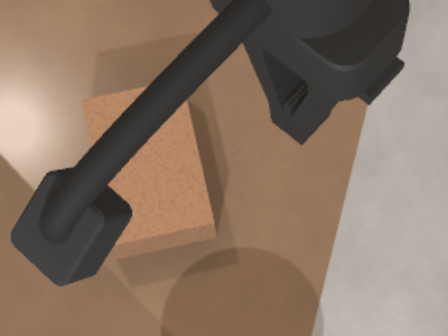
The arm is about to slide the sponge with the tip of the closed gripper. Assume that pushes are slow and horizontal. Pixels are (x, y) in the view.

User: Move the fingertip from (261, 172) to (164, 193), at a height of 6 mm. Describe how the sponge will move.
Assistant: It slides, and turns clockwise by about 25° (seen from above).
